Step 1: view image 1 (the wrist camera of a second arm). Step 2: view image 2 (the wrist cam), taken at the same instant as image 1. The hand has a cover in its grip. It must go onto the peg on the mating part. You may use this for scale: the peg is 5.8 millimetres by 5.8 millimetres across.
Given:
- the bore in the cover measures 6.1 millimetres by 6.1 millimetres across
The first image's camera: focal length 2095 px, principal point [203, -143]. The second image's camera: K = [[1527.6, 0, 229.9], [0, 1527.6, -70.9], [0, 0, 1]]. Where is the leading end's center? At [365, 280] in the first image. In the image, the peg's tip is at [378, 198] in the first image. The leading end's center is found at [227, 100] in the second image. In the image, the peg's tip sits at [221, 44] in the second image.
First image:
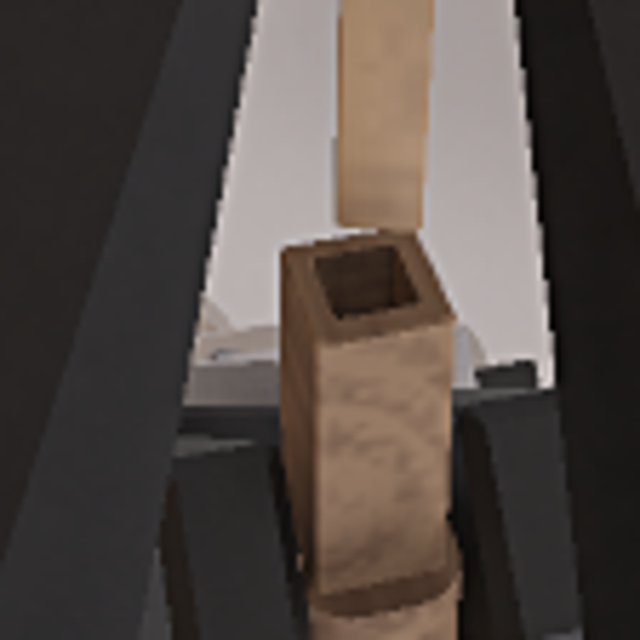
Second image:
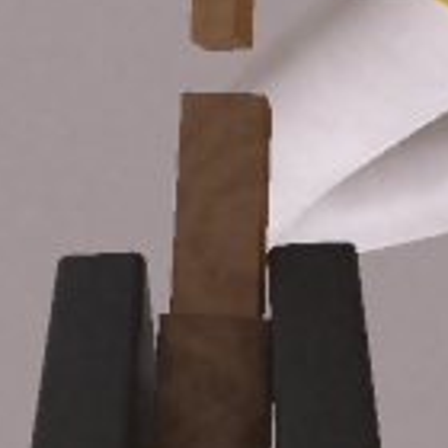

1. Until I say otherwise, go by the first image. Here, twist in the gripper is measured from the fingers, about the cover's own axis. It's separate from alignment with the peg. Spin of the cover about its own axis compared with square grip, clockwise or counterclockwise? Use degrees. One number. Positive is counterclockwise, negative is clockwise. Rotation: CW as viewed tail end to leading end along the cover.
3

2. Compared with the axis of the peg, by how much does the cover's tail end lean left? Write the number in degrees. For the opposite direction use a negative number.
-1

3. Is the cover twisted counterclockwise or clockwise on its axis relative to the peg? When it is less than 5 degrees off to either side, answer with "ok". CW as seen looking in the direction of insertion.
Clockwise

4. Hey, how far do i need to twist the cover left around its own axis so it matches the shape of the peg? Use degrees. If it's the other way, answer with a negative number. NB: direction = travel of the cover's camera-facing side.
19

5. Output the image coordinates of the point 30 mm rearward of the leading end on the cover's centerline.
[361, 574]

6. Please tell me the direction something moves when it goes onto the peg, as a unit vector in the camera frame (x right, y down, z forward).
[-0.02, -0.82, -0.57]

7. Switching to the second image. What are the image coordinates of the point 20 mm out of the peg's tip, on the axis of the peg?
[212, 213]

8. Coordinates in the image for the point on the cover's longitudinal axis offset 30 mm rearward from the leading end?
[215, 365]

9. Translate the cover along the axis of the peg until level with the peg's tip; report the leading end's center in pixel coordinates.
[230, 46]

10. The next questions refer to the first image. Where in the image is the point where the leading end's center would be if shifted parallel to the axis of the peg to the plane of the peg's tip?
[368, 210]
